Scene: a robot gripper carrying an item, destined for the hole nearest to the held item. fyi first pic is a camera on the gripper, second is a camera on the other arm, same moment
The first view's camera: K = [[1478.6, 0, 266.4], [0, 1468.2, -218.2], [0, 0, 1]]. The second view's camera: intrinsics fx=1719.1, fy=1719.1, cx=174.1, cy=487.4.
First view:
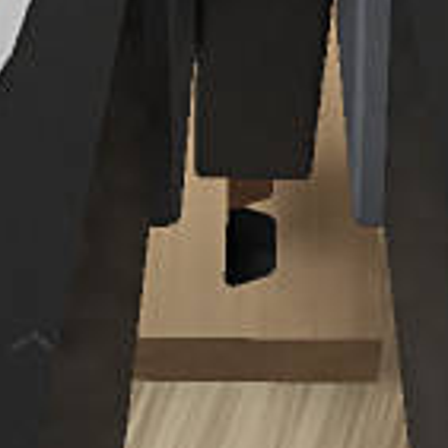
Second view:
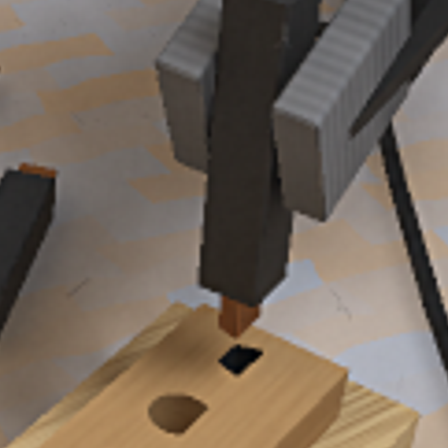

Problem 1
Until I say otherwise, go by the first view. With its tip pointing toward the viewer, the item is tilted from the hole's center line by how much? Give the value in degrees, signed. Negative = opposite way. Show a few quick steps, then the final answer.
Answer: Tip at (250, 172)
20 mm back along its center line: (258, 52)
If it were straight, that would be at (248, 56)
The difference has a component of 3.5 px away from the viewer
At about 9.88 px/mm, that's 3.5 / 9.88 = 0.4 mm
Its top leans asin(0.4 / 20) = 1° that way, so its tip points toward the viewer
So: +1
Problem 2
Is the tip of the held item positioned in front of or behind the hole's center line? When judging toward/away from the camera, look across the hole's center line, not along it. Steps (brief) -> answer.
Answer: The first view: tip at (250, 172), hole at (250, 244)
The second view: tip at (237, 323), hole at (238, 358)
Let g be the gap along the axis, d the offset away from the first view's camera, and s the offset to the right in the first view
s ≈ 0.0 mm
In the first view it looks 6.6 mm out along the axis: 0.44 g + 0.9 d = 6.6
In the second view it looks 5.4 mm out along the axis: 0.8 g - 0.56 d + 0.23 s = 5.4
Solving: g = 8.9 mm, d = 3.0 mm
So: behind
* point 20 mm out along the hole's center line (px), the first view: (249, 139)
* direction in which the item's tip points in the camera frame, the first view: [-0.04, 0.71, 0.71]
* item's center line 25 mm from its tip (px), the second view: (251, 187)
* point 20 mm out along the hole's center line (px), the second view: (256, 256)
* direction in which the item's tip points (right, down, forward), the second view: [-0.06, 0.75, 0.66]
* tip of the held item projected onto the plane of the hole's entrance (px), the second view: (230, 367)
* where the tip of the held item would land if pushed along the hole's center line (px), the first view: (250, 216)
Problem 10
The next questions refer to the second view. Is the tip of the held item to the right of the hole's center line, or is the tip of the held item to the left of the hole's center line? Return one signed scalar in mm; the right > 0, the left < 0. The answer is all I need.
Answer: -1.2
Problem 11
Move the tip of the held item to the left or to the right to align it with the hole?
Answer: right
